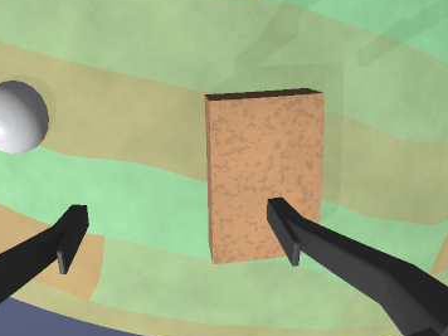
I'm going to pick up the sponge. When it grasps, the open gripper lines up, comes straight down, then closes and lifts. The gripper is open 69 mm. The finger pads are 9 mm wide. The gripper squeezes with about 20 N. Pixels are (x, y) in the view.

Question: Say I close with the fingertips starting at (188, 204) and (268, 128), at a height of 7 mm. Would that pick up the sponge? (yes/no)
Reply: no
